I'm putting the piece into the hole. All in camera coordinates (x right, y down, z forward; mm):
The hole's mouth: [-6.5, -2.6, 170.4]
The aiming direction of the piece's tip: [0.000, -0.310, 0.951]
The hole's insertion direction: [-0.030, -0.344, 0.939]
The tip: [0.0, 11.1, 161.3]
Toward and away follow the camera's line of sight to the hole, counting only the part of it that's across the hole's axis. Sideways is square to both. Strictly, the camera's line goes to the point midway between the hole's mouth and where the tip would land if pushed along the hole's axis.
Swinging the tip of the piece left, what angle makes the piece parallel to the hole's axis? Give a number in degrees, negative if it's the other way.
+2

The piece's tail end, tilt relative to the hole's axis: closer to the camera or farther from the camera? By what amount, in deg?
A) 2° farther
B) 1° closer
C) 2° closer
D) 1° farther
C

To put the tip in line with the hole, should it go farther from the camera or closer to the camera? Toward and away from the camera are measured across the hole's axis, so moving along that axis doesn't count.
Closer

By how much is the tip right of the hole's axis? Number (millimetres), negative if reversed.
+6
